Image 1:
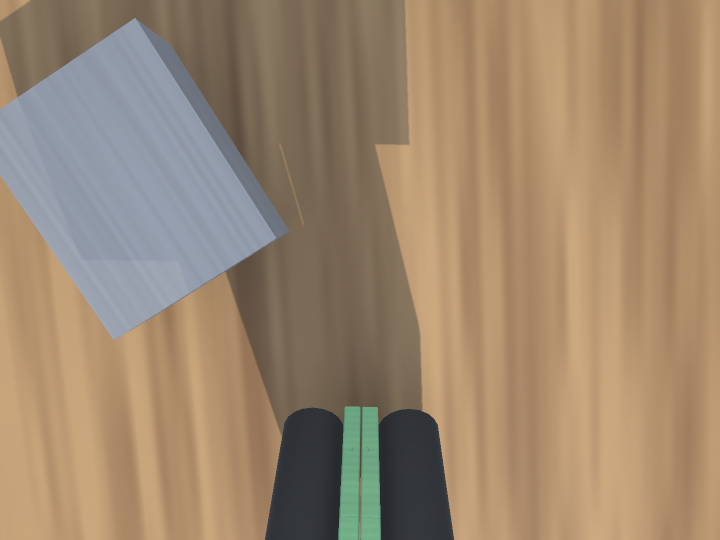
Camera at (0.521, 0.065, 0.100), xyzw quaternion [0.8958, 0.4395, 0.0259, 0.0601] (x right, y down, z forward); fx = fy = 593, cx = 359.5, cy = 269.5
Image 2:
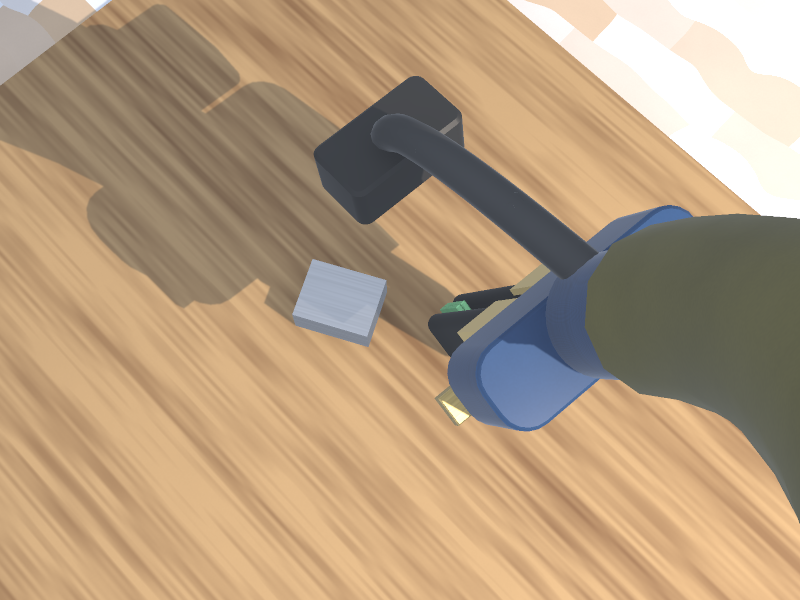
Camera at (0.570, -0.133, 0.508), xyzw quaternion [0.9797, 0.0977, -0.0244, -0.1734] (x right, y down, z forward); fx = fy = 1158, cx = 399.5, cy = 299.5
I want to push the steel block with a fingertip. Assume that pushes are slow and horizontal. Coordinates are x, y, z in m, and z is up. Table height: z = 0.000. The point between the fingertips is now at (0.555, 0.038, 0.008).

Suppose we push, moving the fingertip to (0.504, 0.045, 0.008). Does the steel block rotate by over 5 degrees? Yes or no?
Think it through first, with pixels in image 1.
The push goes from (360, 459) to (190, 180).
In image 1, it goes mostly up.
The center of mass is at (144, 185).
The push's line passes right of the center of mass.
Pushing up, right of the center of mass, turns it counterclockwise.
Answer: Yes

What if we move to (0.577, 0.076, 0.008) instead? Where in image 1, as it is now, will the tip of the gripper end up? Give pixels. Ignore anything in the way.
(628, 423)
